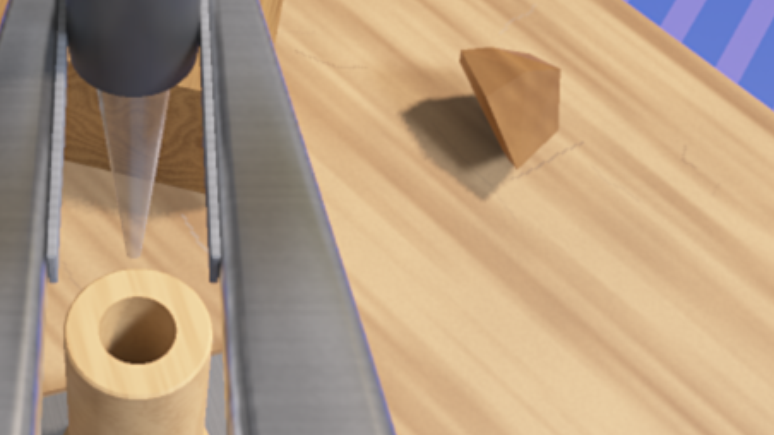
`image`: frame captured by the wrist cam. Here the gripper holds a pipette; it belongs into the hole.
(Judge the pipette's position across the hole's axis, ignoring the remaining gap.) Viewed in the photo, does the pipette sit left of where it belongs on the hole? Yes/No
Yes
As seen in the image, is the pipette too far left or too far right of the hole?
Too far left
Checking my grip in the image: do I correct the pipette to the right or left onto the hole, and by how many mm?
Right, 0.7 mm
